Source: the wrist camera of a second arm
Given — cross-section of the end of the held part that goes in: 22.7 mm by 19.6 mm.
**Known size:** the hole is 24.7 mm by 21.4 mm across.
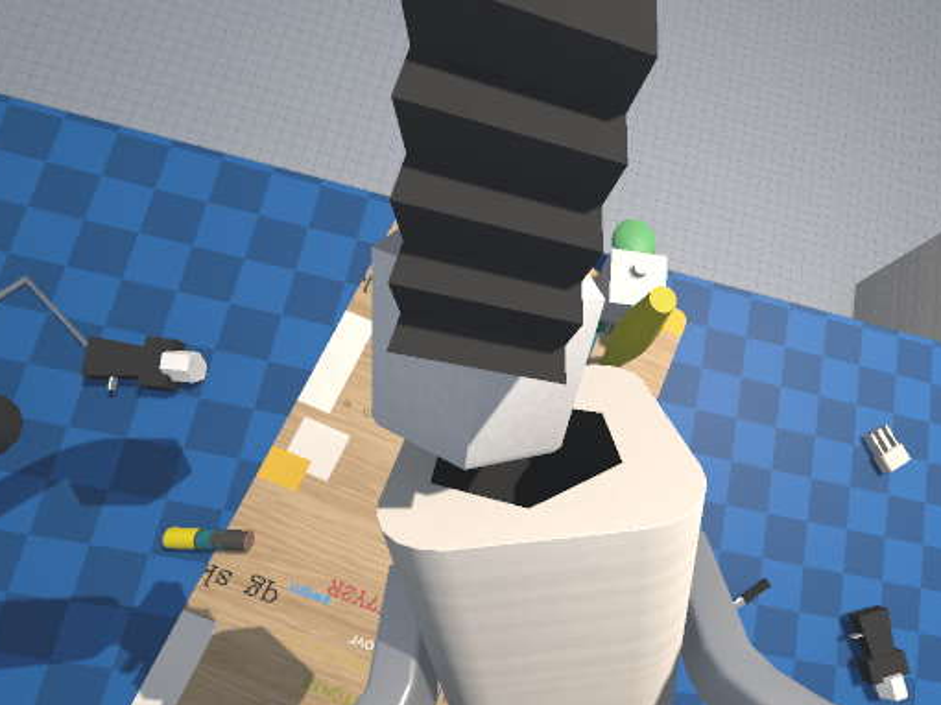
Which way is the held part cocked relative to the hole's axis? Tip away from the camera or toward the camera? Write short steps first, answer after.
If it were straight, the held part would be seen about 64° from end-on
It's seen about 60° from end-on
Its back end leans 64 - 60 = 4° toward the camera, so its tip points away from the camera
Answer: away
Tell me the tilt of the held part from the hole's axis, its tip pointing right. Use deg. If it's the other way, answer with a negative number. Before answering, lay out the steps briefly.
Tip at [473, 413]
30 mm back along its center line: [523, 83]
If it were straight, that would be at [408, 74]
The difference has a component of 111.2 px right
At about 12.83 px/mm, that's 111.2 / 12.83 = 8.7 mm
Its back end leans asin(8.7 / 30) = 17° that way, so its tip points left
Answer: -17
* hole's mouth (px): [525, 444]
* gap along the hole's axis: 4.8 mm
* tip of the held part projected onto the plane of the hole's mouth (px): [479, 448]
